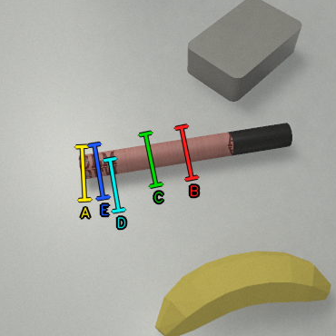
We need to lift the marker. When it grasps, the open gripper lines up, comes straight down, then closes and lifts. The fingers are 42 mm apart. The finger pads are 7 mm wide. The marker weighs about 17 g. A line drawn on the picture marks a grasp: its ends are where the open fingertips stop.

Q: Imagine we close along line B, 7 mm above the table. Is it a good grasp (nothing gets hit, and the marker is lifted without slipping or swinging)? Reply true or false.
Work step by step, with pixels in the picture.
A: Open fingertips: [181, 127] and [191, 178]
Way in: clear.
The fingers overlap it by 9 mm from their tips.
Width at the pads: 15 mm
Once gripped, the pads press on it head-on.
Weight: about 17 g
Center of mass: [186, 150], 0 mm horizontally from the middle of where it's gripped
The pads can hold that.
Answer: true
